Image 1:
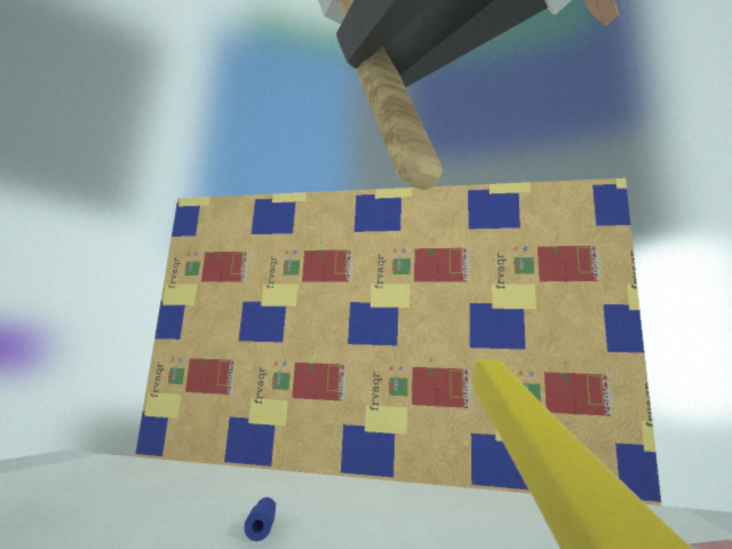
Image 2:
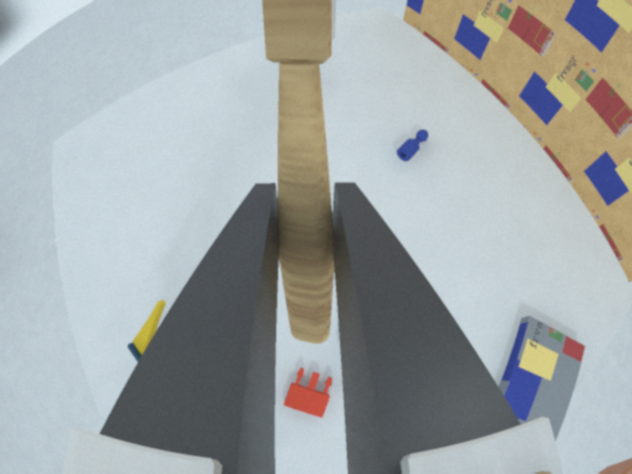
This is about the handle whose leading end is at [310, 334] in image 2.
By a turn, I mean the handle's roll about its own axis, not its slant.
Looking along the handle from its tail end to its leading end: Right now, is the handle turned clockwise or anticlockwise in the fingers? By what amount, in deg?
16° clockwise
